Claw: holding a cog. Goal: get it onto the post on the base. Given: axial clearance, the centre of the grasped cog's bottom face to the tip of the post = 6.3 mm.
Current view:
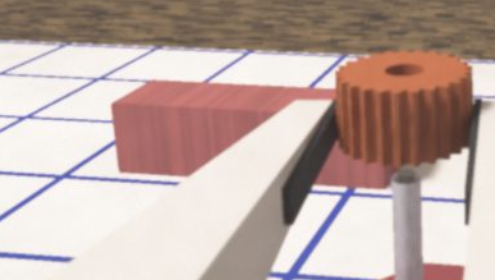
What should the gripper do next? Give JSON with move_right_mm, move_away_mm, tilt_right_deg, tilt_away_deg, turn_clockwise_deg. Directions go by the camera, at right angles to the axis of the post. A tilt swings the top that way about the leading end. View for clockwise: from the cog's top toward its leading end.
{"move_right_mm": -0.2, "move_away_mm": -0.7, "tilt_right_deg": 0, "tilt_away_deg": 0, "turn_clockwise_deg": 0}
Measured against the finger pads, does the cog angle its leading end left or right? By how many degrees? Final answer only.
0.0°
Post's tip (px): (406, 172)
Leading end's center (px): (406, 139)
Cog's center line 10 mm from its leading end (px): (404, 88)
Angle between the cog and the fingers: 89.3°
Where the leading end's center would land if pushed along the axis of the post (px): (407, 171)
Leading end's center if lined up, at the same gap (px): (405, 141)
